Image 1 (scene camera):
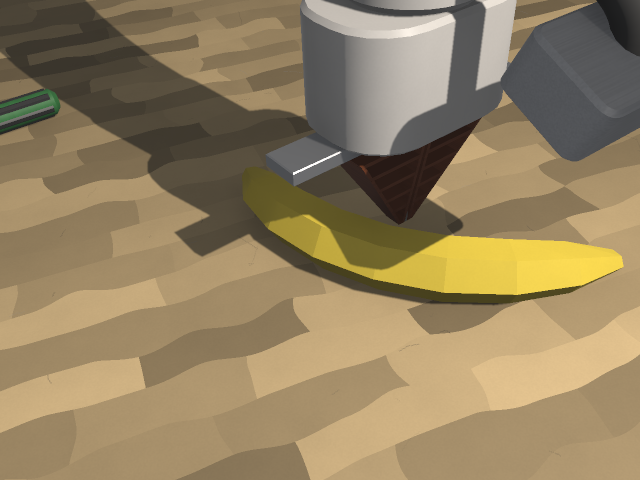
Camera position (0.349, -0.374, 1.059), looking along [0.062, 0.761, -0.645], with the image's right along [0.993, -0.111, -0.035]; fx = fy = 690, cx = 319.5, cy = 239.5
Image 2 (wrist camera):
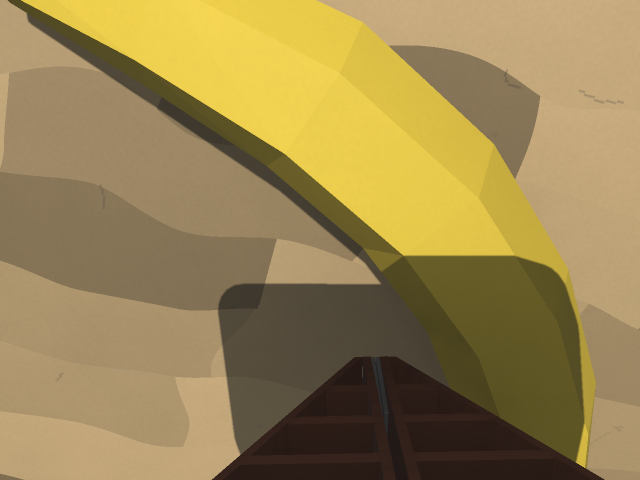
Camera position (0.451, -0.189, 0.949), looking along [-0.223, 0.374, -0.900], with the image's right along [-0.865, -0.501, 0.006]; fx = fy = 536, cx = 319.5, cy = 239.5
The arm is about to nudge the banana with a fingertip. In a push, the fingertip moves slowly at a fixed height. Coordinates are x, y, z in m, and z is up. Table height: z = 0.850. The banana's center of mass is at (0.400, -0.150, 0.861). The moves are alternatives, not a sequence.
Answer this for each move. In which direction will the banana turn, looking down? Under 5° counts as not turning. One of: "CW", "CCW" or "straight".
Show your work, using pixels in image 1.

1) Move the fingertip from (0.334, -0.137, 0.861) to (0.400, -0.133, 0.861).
Center of mass: (393, 244)
Path: (241, 242) to (386, 221)
Looking along the push, its line passes 0.017 m left of the center of mass.
Pushing on the left turns it clockwise.
Answer: CW

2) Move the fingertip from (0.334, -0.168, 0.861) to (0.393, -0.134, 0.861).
Center of mass: (393, 244)
Path: (244, 289) to (371, 224)
Looking along the push, its line passes 0.017 m left of the center of mass.
Pushing on the left turns it clockwise.
Answer: CW

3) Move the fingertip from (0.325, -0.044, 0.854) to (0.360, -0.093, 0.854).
Center of mass: (393, 244)
Path: (222, 144) to (293, 190)
Looking along the push, its line passes 0.001 m left of the center of mass.
That leaves almost no lever to turn it.
Answer: straight
